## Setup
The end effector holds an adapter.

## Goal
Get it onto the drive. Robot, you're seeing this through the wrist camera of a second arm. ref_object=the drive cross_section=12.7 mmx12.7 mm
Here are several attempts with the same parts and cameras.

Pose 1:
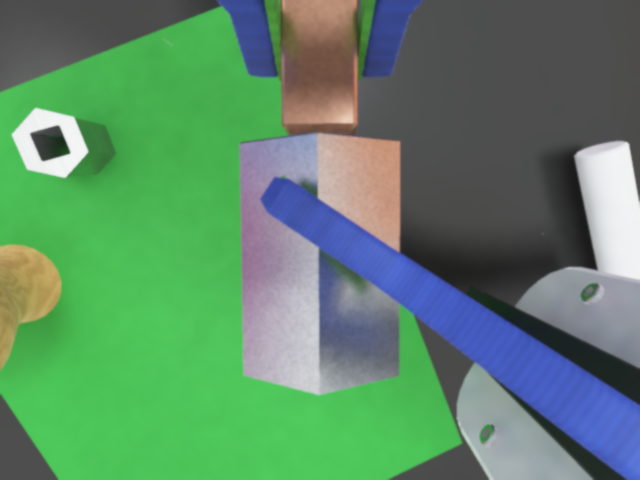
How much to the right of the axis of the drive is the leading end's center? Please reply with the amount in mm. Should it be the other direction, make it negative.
0.0
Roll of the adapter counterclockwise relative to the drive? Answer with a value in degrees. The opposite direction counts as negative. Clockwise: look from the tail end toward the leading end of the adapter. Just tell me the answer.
0.0
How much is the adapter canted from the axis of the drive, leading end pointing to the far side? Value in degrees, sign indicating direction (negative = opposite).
0.0
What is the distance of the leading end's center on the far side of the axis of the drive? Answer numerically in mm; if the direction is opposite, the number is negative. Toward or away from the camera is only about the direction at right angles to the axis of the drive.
0.0
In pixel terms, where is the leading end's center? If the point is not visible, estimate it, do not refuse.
[320, 148]

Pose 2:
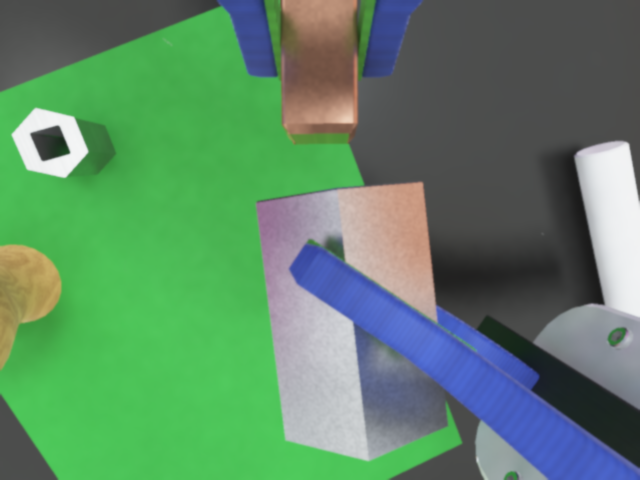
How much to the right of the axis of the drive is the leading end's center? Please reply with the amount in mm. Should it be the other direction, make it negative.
3.1
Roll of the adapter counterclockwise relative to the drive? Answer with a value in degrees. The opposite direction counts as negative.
1.5
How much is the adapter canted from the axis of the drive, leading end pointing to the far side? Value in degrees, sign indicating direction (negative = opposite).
0.0
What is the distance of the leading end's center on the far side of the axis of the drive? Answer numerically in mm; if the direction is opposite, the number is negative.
-3.3
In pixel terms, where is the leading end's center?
[338, 193]

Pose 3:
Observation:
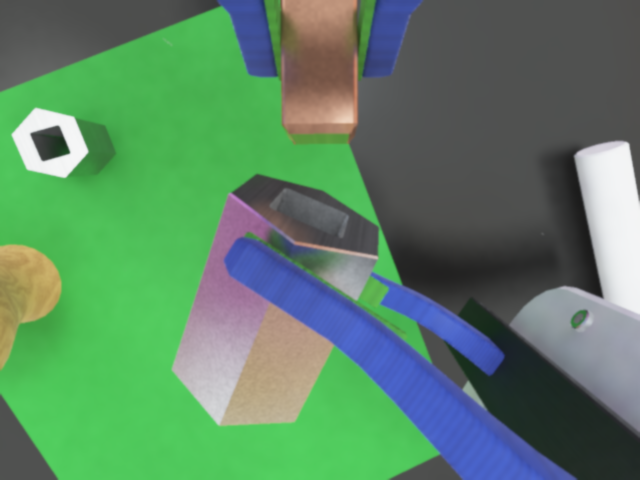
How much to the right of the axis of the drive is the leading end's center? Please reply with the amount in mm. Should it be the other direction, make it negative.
-1.7
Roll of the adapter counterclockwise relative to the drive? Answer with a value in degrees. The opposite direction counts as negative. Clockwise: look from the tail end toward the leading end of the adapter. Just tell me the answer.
3.0
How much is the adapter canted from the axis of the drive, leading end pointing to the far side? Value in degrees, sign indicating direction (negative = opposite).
-21.8
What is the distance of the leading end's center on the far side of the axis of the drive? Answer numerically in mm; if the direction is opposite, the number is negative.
-2.4
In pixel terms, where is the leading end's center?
[311, 211]

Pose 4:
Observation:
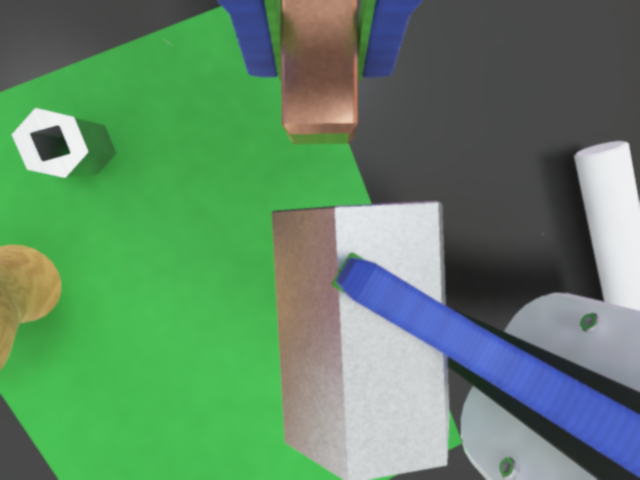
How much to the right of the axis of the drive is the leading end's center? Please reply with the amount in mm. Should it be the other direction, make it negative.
6.8
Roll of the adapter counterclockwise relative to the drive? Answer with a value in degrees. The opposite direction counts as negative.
16.8
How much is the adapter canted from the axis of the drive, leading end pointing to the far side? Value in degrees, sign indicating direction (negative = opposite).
-0.3
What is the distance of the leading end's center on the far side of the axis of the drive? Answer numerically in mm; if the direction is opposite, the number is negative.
-4.7
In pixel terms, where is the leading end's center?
[360, 206]

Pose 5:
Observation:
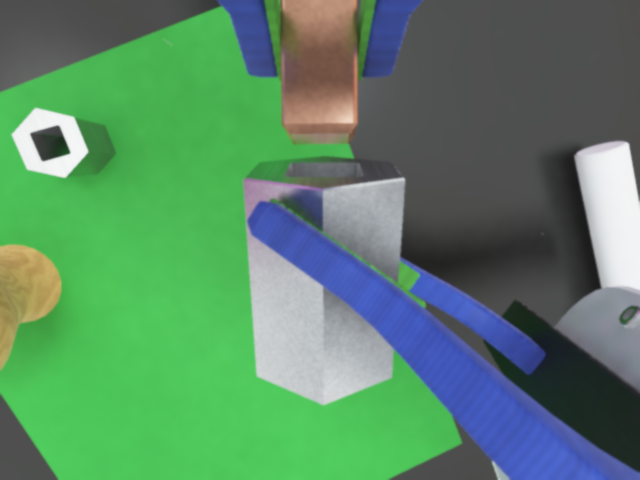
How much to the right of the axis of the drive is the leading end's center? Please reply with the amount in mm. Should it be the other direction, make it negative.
0.6
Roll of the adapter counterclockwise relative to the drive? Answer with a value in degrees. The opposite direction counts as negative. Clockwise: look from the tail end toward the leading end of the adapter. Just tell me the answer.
-0.4
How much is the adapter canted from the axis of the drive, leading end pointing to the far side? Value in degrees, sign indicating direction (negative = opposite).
-17.5
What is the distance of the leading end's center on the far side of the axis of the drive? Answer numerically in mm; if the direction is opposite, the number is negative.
-1.4
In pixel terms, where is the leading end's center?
[324, 169]

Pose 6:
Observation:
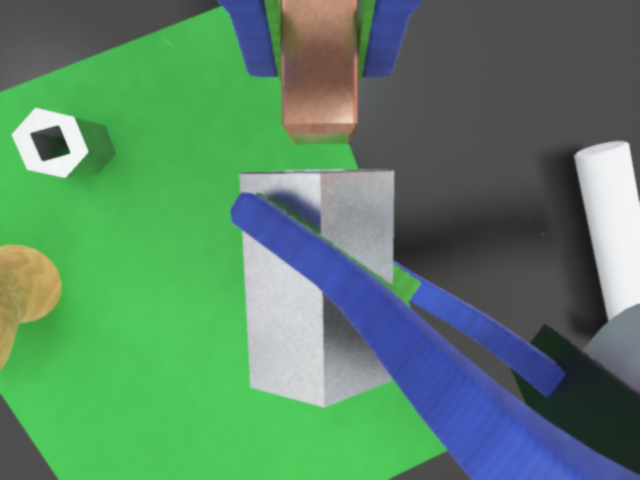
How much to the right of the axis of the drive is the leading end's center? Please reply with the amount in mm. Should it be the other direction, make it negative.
-1.0
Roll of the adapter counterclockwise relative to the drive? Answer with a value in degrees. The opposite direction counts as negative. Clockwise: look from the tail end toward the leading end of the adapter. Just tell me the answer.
-4.8
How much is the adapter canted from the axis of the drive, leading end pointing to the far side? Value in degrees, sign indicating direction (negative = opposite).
-7.1
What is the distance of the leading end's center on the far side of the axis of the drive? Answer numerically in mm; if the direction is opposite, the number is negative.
2.2
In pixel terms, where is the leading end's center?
[315, 170]

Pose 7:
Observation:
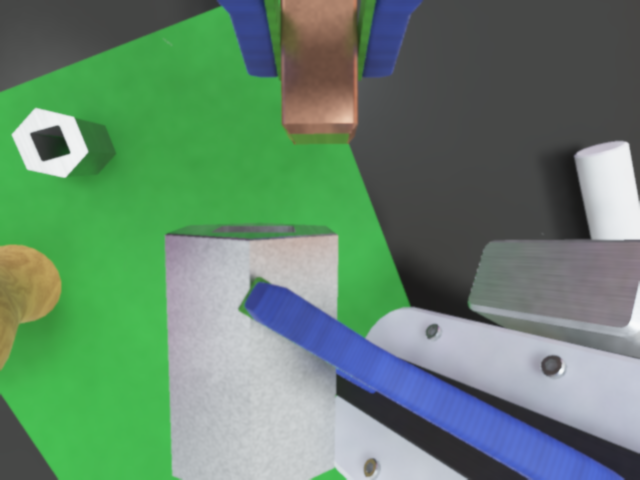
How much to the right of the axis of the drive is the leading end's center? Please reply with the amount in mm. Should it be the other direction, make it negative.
-11.4
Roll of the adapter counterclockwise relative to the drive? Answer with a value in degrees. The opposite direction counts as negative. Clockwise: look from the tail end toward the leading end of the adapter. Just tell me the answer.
-7.0
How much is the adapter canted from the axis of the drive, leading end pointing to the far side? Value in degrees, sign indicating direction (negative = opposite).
-3.5
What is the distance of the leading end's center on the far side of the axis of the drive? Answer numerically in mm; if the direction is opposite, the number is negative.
-4.4
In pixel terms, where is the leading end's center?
[256, 228]

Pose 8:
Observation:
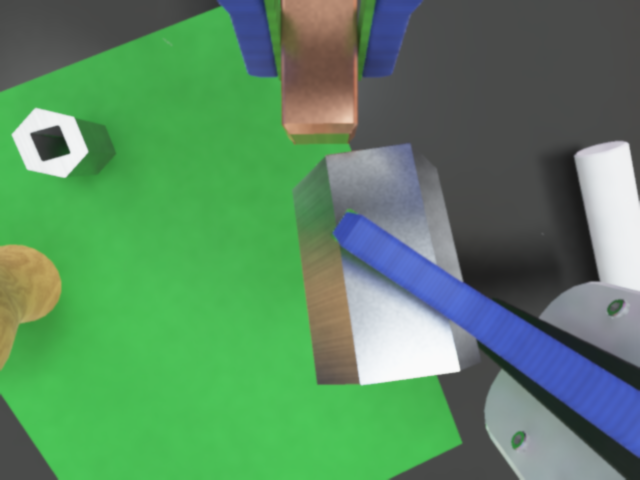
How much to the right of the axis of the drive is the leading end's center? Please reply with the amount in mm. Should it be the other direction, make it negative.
8.3
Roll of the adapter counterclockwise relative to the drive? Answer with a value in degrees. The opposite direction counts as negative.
-30.1
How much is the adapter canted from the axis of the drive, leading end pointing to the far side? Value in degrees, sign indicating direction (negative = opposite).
18.2
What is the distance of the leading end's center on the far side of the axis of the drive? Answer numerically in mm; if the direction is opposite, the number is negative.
11.2
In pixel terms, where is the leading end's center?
[363, 177]
